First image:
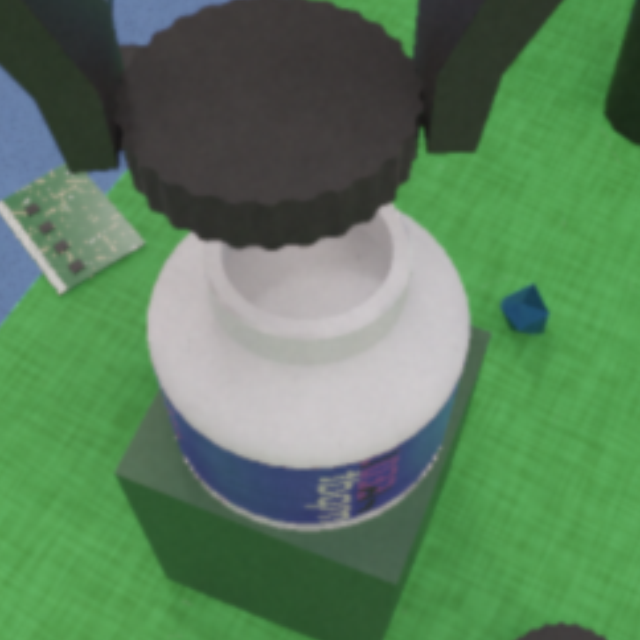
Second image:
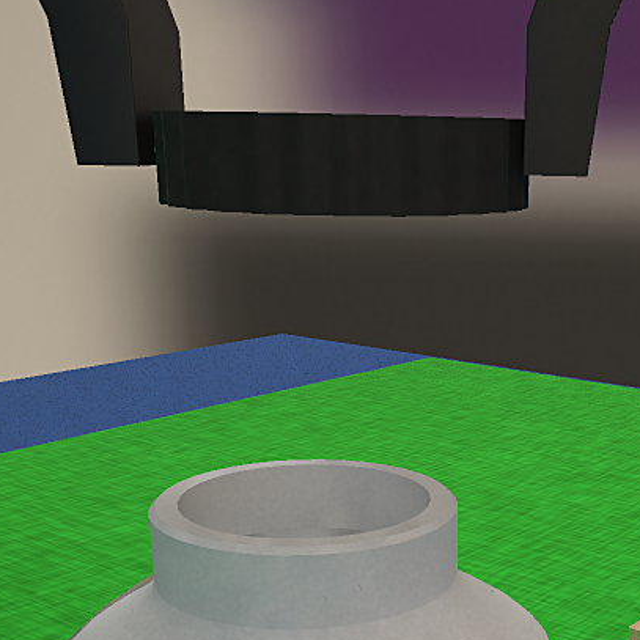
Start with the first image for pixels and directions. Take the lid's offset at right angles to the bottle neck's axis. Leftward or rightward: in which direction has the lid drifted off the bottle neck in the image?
Leftward
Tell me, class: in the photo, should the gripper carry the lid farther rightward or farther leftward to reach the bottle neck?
It should carry it farther rightward.
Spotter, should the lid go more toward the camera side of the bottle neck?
No
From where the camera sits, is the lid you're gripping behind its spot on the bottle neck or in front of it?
In front
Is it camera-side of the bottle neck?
Yes.
